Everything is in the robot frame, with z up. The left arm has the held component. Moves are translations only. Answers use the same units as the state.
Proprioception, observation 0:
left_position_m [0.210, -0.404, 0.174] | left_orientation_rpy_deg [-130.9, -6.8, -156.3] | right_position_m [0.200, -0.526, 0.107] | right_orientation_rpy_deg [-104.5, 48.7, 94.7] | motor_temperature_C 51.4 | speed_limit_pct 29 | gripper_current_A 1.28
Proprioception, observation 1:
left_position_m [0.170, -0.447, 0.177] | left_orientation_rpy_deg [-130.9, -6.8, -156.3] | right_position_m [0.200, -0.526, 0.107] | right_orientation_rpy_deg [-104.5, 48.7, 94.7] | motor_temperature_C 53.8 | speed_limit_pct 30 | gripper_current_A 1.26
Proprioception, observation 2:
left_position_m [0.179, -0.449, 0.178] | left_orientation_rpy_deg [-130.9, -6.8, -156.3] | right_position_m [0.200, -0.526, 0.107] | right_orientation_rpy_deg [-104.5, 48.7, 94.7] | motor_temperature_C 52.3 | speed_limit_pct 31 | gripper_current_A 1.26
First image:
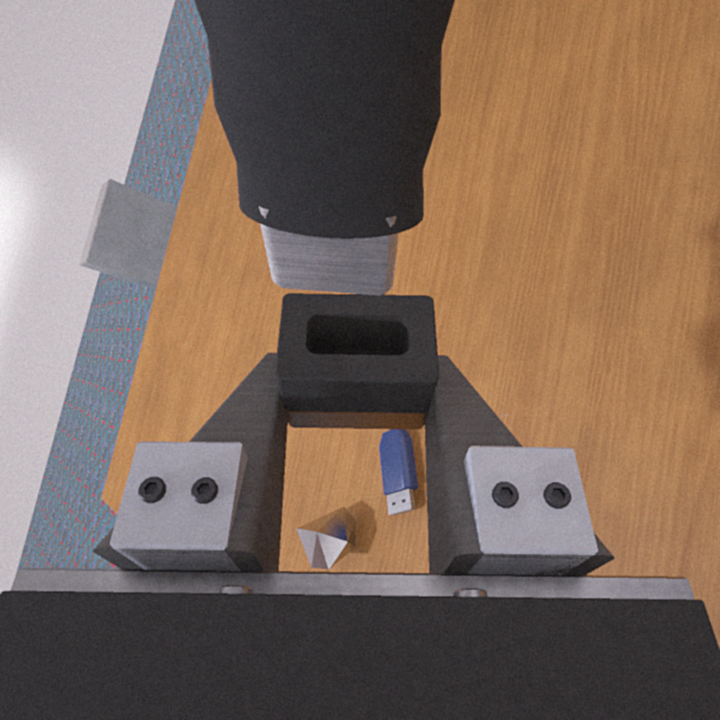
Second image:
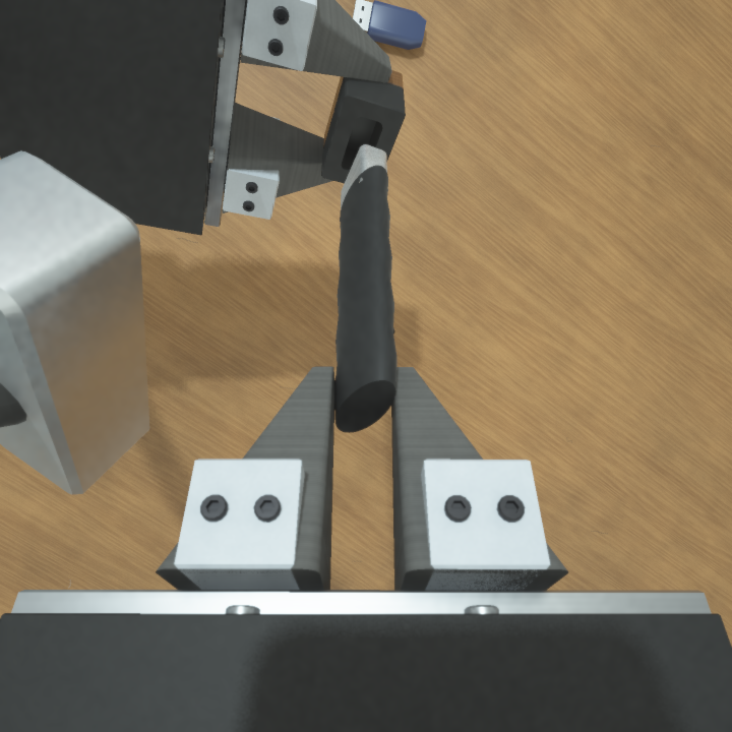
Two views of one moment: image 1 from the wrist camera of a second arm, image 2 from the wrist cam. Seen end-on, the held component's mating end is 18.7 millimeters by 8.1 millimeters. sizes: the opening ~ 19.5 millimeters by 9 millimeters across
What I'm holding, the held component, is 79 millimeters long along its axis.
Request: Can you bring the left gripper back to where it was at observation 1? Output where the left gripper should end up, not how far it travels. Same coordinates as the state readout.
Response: [0.170, -0.447, 0.177]
